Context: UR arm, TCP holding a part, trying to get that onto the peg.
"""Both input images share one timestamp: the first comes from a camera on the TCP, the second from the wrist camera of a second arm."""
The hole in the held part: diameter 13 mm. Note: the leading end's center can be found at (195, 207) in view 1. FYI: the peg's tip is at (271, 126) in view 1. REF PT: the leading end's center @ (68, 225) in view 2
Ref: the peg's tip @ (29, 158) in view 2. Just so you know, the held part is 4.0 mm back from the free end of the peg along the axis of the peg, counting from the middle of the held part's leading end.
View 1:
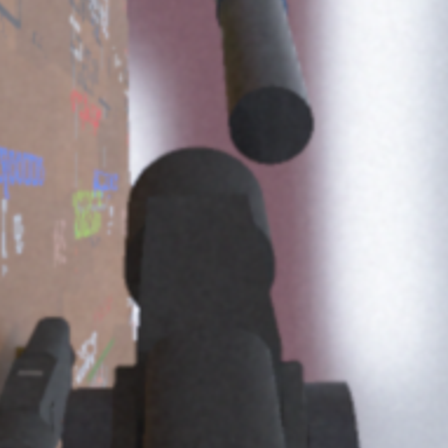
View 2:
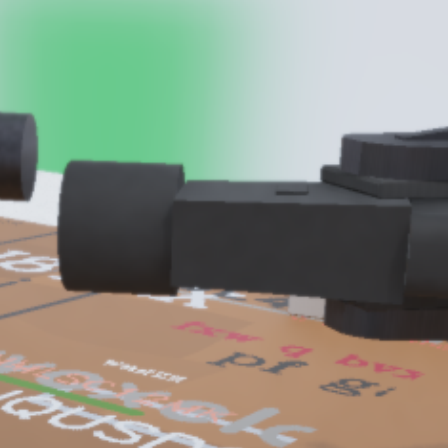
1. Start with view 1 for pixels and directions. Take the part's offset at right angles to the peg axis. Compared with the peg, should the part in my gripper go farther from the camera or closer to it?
It should go closer to the camera.
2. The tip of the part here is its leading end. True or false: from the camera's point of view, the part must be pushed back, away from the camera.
False
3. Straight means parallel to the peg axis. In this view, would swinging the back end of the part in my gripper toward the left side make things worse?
No
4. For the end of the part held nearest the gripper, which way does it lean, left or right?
right
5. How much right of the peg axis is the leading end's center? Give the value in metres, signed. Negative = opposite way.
-0.0115
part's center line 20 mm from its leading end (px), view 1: (200, 284)
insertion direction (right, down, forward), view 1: [-0.02, -0.48, 0.88]
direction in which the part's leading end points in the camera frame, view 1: [-0.05, -0.47, 0.88]
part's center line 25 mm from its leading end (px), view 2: (234, 233)
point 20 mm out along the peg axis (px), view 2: (171, 167)
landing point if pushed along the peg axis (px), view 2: (42, 224)
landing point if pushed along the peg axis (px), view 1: (195, 194)
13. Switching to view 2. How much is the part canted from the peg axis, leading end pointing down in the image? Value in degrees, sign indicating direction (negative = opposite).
1
